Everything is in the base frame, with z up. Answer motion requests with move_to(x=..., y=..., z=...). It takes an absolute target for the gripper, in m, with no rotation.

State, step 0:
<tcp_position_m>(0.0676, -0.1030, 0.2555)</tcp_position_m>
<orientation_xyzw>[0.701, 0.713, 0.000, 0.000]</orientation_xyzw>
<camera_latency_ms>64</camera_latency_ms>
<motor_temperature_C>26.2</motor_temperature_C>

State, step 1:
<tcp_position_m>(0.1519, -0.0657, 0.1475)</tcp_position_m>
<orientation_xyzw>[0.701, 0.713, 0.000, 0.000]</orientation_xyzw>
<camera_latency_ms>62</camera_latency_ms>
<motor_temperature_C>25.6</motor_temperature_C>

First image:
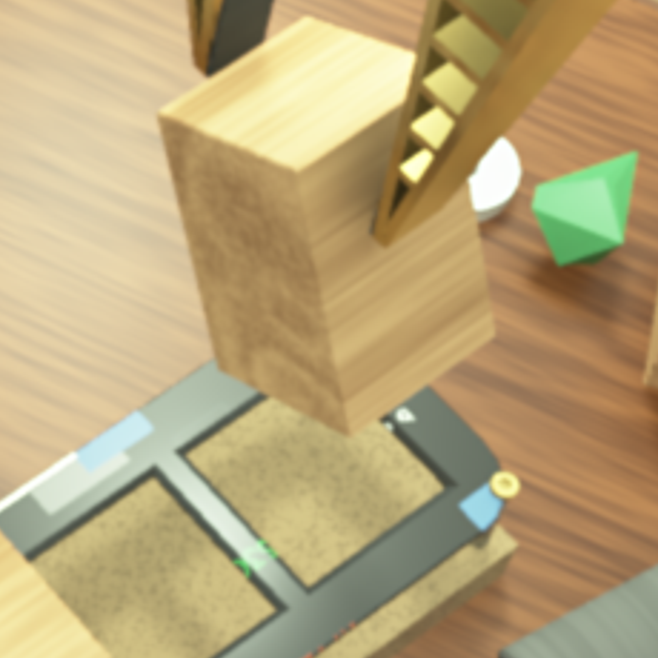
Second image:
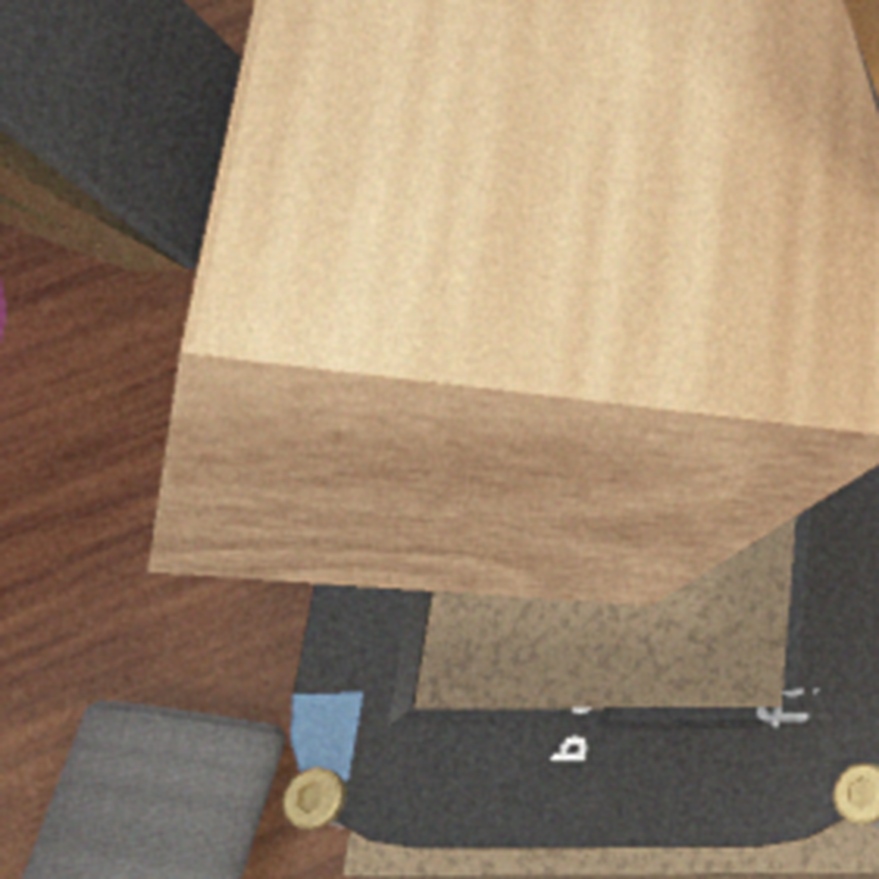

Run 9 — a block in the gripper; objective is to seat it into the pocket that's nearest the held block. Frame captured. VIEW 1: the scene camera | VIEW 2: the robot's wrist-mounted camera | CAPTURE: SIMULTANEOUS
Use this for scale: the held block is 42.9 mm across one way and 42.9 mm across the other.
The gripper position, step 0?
(0.0676, -0.1030, 0.2555)
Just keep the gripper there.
move_to(x=0.1519, y=-0.0657, z=0.1475)
